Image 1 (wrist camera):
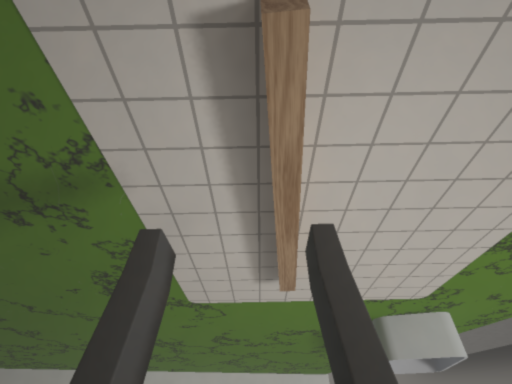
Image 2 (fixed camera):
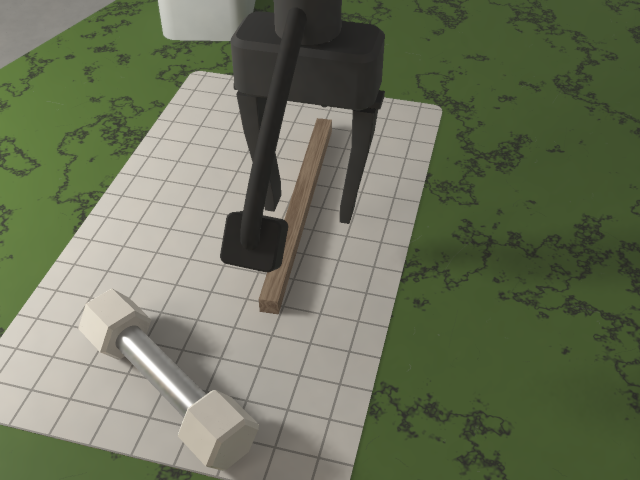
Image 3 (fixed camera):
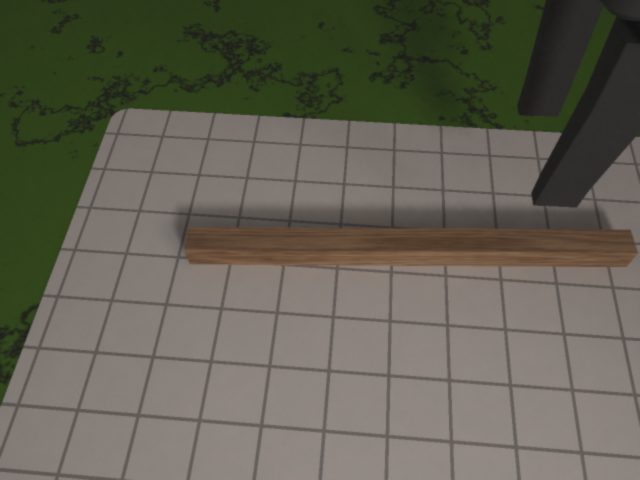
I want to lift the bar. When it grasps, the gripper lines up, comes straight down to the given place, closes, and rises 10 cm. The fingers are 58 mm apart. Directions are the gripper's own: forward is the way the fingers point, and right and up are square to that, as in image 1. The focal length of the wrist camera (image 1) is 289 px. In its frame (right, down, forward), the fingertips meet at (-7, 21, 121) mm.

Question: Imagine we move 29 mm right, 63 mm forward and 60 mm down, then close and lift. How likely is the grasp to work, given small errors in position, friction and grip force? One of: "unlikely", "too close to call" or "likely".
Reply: likely
